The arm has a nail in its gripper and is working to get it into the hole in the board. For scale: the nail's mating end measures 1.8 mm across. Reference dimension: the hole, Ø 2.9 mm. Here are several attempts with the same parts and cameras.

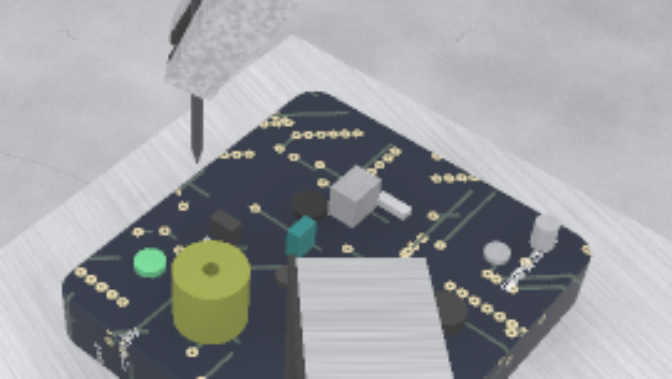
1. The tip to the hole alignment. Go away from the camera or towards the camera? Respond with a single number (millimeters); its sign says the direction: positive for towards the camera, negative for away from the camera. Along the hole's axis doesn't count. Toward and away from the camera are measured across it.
1.8

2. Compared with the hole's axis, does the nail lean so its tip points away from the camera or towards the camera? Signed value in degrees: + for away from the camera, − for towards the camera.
-6
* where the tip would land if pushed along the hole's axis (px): (197, 260)
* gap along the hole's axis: 22.8 mm

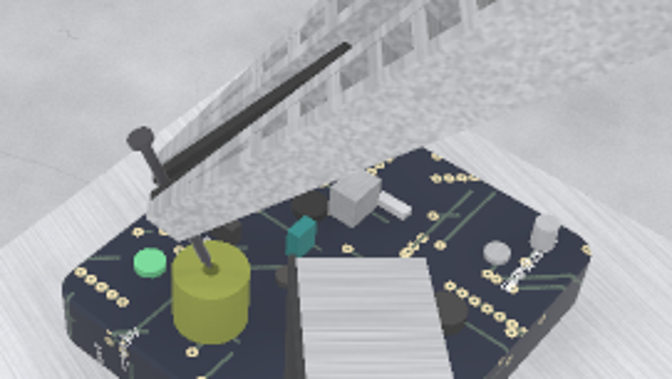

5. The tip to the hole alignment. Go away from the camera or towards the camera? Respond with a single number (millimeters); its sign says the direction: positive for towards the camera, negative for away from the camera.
0.0

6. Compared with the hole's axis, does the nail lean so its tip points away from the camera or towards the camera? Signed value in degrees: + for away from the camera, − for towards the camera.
2
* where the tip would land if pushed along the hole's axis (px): (210, 269)
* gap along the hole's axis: 0.2 mm

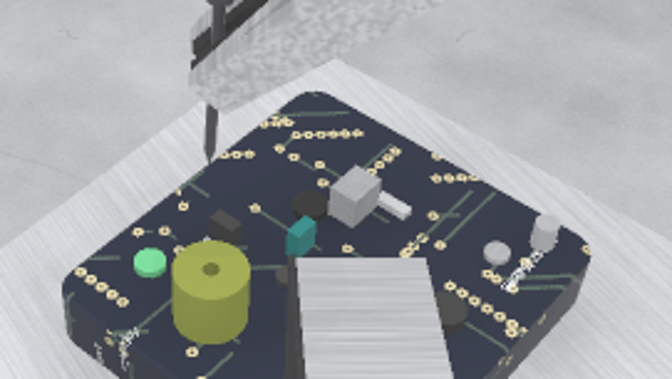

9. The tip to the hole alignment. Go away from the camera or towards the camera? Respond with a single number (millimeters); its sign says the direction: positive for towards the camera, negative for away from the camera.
0.0

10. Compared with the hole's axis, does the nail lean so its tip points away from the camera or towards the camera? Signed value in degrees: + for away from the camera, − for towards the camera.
1
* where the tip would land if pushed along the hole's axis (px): (207, 269)
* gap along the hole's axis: 24.7 mm

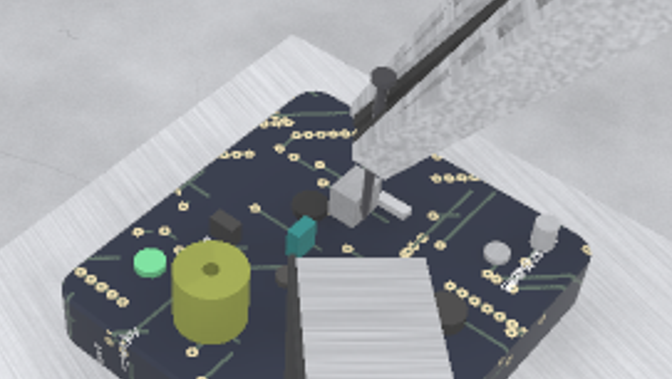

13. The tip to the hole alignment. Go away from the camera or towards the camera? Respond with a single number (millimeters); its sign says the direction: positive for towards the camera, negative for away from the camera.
13.8

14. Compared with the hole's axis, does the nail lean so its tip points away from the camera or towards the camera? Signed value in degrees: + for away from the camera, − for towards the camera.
0
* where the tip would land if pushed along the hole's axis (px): (363, 220)
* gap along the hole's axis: 0.3 mm

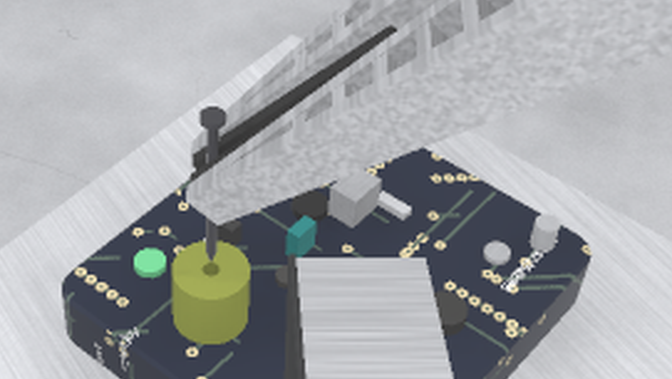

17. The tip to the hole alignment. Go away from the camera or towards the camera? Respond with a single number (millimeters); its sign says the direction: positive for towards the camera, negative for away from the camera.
0.0

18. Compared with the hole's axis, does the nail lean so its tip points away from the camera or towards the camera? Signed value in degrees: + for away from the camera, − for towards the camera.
0
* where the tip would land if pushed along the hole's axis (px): (211, 269)
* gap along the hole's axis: 1.9 mm

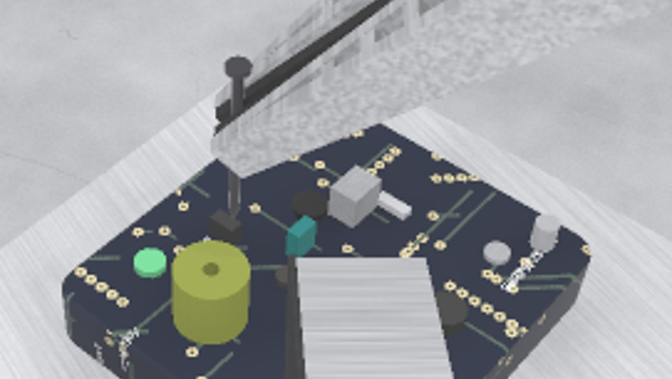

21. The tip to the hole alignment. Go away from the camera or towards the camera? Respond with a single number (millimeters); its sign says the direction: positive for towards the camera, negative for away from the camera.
3.5

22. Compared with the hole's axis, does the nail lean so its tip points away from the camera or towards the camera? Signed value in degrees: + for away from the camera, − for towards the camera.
0
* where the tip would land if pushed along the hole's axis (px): (232, 254)
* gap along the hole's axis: 8.6 mm

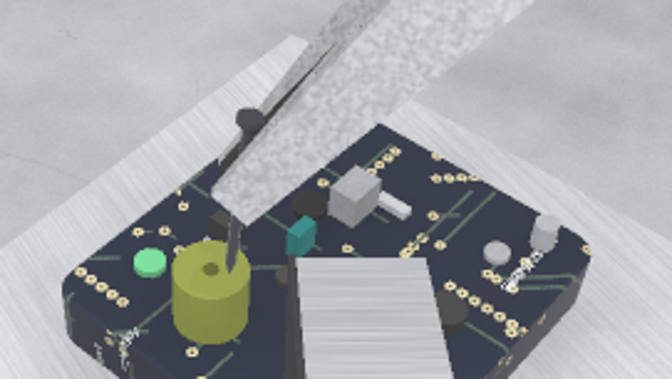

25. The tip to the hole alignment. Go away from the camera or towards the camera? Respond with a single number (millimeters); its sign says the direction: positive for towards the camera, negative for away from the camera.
-5.4

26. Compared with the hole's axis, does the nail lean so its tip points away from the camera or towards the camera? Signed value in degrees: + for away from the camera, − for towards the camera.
-3
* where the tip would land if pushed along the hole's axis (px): (228, 294)
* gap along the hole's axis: 5.4 mm

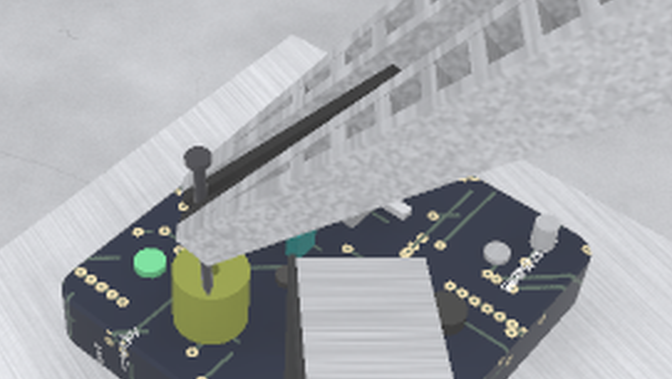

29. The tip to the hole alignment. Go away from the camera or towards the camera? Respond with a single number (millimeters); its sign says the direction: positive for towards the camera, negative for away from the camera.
-7.3

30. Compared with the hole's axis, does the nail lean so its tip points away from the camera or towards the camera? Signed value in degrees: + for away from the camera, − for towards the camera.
2
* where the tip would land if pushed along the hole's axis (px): (208, 303)
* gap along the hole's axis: 2.0 mm
